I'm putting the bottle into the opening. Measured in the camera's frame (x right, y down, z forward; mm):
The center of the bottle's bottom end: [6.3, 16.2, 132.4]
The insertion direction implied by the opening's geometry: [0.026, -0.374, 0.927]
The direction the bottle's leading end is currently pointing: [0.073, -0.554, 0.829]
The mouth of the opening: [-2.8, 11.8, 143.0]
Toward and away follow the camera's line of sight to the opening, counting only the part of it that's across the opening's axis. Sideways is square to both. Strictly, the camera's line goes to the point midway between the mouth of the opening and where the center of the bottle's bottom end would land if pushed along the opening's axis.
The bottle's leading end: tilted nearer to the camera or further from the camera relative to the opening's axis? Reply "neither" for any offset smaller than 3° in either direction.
nearer

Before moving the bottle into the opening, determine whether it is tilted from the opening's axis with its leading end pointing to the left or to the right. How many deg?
right, 2°

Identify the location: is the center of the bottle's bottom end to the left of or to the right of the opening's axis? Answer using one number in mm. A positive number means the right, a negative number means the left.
9
